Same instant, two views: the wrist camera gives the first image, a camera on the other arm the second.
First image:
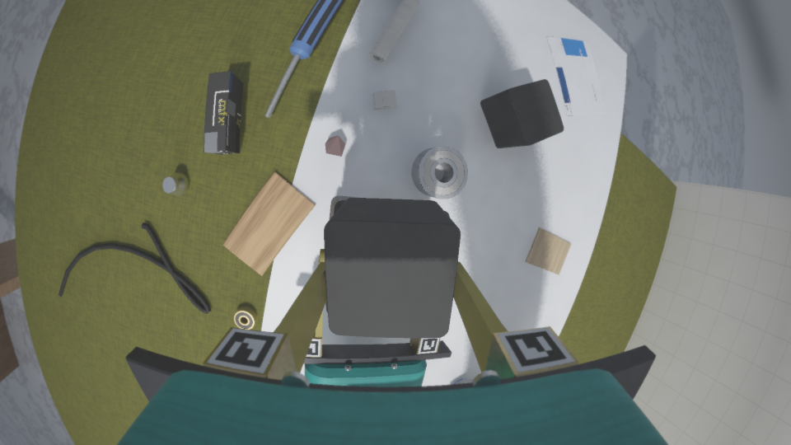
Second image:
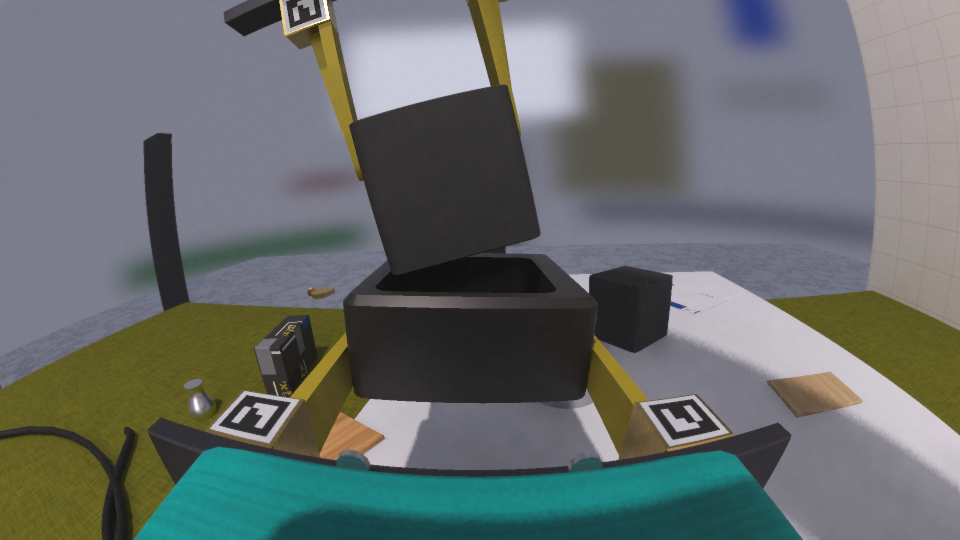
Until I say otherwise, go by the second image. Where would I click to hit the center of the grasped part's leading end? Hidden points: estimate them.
(461, 240)
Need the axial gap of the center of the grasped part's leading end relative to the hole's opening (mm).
8.1 mm
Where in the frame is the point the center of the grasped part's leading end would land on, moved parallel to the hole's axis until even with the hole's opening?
(461, 261)
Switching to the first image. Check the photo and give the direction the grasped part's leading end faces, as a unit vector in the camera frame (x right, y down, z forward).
[-0.02, -0.25, 0.97]
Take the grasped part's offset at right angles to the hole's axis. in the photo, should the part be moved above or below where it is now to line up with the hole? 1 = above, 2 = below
2
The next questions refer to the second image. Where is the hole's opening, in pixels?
(466, 270)
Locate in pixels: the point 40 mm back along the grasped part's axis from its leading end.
(434, 136)
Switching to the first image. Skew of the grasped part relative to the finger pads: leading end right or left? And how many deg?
0 degrees
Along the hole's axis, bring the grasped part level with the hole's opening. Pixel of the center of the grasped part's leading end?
(386, 241)
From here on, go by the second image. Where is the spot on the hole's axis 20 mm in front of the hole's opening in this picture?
(467, 211)
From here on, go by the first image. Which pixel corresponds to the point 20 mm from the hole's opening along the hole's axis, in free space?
(396, 282)
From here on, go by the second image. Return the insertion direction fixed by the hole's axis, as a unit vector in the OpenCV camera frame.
[-0.02, 0.98, 0.22]
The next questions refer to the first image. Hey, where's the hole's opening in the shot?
(387, 269)
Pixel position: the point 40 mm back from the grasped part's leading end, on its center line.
(390, 275)
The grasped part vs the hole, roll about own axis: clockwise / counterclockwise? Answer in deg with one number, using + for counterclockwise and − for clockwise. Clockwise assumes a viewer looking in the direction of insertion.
6
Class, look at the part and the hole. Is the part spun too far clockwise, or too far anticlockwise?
anticlockwise
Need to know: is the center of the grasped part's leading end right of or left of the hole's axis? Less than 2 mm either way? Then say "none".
none
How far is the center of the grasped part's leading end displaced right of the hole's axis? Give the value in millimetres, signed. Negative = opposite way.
-0.1
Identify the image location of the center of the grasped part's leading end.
(390, 244)
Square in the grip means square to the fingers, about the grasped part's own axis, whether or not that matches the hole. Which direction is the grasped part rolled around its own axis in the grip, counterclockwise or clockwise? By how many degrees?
Clockwise, 2 degrees
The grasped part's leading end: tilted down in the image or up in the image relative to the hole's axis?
Up
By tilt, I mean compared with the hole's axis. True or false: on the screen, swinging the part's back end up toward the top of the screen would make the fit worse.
False
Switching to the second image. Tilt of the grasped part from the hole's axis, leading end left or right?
Right
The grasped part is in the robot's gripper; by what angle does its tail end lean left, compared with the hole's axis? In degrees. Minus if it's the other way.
15
